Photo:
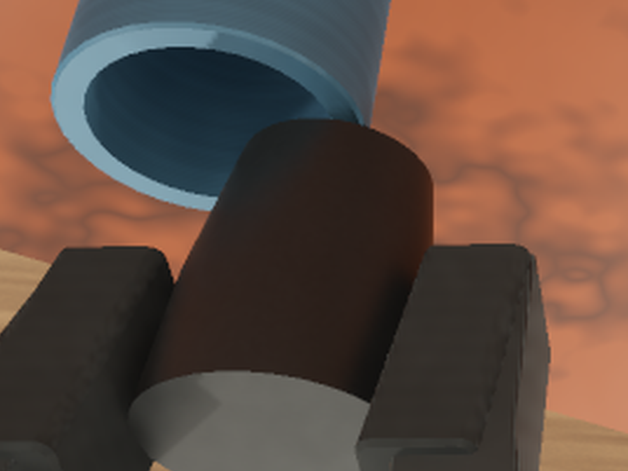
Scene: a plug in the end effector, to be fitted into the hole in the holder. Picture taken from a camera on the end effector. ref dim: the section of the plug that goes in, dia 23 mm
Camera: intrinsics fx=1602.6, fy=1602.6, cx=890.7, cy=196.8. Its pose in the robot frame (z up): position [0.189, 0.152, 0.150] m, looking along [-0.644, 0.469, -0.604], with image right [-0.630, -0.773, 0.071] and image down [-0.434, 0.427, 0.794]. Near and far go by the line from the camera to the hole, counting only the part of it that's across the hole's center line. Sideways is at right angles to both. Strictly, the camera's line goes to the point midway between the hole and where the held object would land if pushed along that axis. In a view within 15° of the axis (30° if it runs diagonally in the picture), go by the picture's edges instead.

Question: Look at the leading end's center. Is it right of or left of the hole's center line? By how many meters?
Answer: Right, 0.0124 m

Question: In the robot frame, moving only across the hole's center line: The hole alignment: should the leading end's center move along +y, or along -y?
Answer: +y

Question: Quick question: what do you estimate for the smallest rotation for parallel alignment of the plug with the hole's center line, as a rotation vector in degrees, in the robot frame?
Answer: [3, -2, 0]

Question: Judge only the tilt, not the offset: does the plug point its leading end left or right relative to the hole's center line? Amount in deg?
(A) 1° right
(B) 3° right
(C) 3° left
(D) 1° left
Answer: B

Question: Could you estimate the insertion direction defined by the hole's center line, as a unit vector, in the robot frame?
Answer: [0.00, 0.00, -1.00]

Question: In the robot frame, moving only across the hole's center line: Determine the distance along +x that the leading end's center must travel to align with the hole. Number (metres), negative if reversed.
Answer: +0.0113

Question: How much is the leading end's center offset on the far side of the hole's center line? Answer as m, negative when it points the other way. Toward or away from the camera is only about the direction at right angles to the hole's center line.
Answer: +0.0006

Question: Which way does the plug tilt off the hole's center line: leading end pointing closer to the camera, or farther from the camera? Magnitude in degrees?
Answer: Closer, 1°
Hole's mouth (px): (212, 127)
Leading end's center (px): (338, 177)
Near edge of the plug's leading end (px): (352, 122)
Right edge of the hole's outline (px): (334, 150)
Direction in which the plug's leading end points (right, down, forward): [-0.01, -0.80, 0.60]
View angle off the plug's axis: 54°
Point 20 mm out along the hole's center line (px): (171, 295)
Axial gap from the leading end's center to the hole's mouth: 0.0028 m
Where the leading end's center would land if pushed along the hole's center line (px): (342, 155)
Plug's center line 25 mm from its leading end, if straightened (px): (300, 393)
